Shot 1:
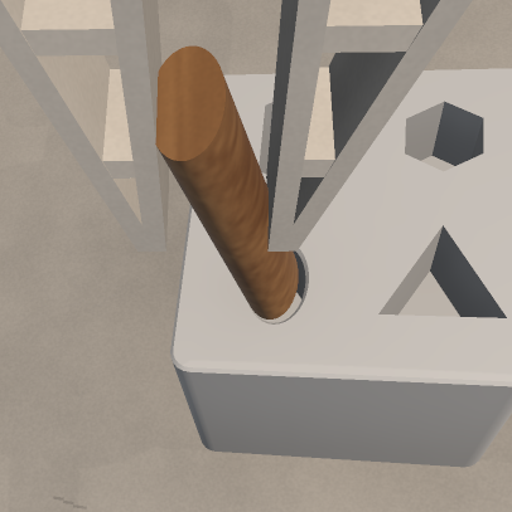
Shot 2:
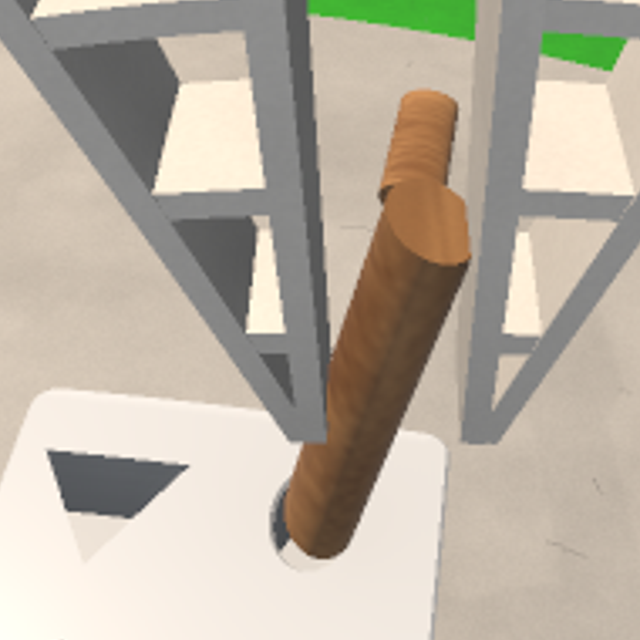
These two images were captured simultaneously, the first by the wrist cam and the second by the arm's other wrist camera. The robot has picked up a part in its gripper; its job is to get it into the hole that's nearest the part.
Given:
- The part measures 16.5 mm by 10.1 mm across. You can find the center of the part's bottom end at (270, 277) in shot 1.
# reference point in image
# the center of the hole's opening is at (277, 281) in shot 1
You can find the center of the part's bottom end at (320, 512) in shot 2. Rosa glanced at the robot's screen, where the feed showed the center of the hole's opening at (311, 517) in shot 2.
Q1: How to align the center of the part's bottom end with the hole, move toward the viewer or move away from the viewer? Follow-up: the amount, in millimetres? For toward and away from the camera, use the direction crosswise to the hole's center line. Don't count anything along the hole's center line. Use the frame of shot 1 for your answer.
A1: 0 mm

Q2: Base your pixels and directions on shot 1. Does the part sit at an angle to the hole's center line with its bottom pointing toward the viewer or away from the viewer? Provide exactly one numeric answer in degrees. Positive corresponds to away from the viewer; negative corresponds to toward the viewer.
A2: 5

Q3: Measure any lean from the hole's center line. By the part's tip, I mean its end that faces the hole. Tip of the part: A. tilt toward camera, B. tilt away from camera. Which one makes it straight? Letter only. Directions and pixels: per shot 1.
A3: A

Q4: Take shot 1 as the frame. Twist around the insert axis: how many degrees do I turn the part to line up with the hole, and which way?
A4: 6°, clockwise

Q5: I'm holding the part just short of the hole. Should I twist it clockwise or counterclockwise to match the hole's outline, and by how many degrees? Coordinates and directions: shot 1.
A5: Clockwise, 6 degrees.

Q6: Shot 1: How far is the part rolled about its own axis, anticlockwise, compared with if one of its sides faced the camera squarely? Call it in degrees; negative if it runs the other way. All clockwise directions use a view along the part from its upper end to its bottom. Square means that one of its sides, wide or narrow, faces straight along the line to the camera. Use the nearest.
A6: -21

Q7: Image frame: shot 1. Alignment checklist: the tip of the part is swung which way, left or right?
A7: right

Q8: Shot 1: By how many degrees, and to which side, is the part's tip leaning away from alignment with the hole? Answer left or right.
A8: 10 degrees, right

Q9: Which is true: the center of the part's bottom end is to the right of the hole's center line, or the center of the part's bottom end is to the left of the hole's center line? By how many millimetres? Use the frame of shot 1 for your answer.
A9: 1 mm left

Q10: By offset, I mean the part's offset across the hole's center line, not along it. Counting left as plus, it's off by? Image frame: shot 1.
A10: 1 mm

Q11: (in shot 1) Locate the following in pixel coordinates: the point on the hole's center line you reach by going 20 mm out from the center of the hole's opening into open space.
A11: (273, 214)

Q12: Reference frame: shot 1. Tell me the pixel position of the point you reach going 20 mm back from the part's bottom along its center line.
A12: (243, 222)

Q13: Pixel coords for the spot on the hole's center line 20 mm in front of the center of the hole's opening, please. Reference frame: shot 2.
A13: (319, 422)

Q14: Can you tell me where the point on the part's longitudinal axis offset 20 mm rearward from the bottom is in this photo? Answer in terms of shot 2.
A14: (358, 409)

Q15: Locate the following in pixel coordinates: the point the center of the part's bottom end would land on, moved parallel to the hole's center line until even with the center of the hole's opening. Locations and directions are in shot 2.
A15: (319, 517)

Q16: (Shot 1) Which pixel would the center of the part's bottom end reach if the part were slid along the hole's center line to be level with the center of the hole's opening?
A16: (271, 281)
